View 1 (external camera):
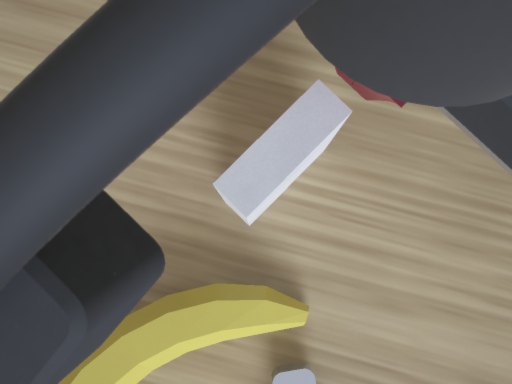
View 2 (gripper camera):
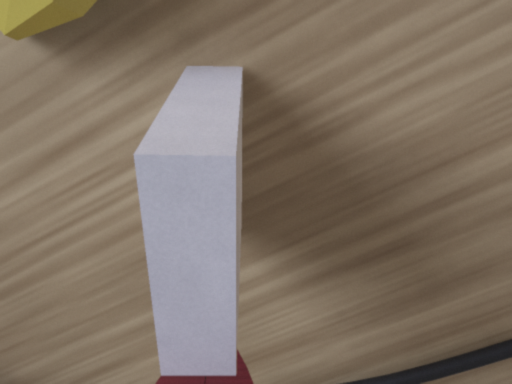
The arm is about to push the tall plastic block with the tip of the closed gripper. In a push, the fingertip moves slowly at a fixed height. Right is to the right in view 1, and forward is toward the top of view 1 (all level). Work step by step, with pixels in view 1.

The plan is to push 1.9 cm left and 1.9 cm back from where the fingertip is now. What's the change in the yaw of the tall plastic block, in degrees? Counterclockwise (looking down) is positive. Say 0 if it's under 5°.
Center of mass: (278, 164)
Path: (356, 81) to (309, 128)
The line of the push goes through the center of mass.
That leaves almost no lever to turn it.
Answer: 0
